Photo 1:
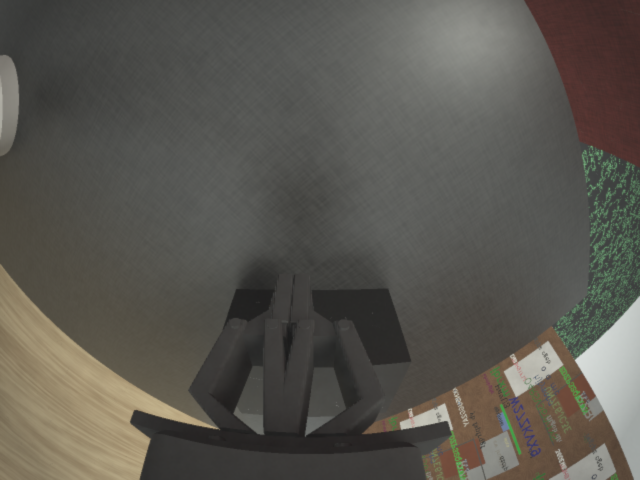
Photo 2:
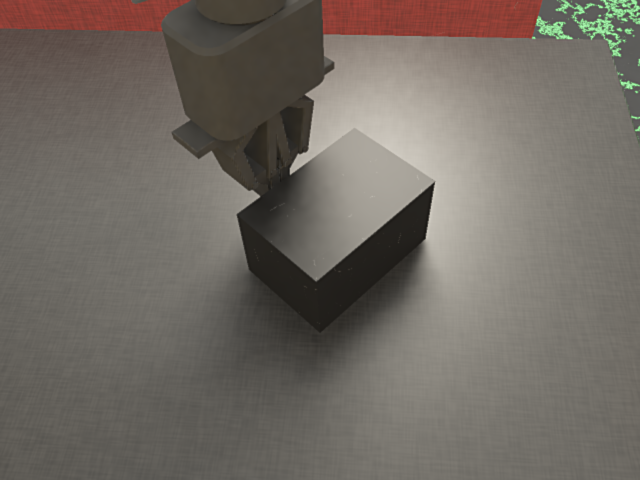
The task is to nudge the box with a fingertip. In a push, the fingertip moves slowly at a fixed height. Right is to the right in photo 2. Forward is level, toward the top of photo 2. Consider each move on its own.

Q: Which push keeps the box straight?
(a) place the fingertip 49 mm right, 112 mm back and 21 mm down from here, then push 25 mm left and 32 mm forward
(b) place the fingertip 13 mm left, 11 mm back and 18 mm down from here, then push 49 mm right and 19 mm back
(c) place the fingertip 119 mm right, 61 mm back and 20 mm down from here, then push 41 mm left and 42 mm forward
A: (b)

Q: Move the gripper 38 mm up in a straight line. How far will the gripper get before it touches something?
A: All the way

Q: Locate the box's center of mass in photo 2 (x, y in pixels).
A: (337, 227)

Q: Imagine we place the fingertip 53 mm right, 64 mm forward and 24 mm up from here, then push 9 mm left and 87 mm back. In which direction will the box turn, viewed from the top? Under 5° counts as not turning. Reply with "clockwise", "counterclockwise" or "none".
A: clockwise

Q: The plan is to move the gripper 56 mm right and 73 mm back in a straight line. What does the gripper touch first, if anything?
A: The box
